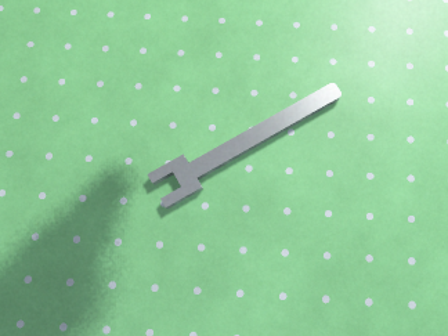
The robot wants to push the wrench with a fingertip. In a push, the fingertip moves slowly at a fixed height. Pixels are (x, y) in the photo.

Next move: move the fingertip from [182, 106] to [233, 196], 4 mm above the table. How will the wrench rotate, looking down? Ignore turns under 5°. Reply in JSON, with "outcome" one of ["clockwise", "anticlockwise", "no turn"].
{"outcome": "anticlockwise"}
